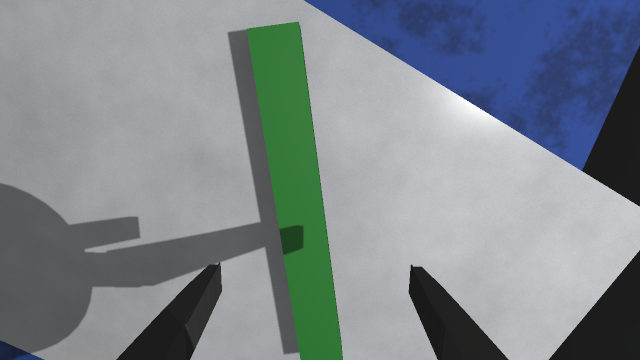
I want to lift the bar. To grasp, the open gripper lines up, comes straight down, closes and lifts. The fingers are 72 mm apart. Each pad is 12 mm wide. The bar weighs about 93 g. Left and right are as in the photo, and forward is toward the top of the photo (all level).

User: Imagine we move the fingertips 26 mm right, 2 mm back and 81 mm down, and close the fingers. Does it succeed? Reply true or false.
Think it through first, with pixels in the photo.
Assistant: Open fingertips: (299, 212) and (420, 213)
Their height above the table: 8 mm
Way in: a finger hits the bar at (298, 228).
Answer: false

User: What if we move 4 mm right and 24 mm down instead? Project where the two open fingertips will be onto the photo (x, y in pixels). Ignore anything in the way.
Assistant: (243, 250) and (406, 252)

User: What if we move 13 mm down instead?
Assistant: (229, 261) and (402, 262)
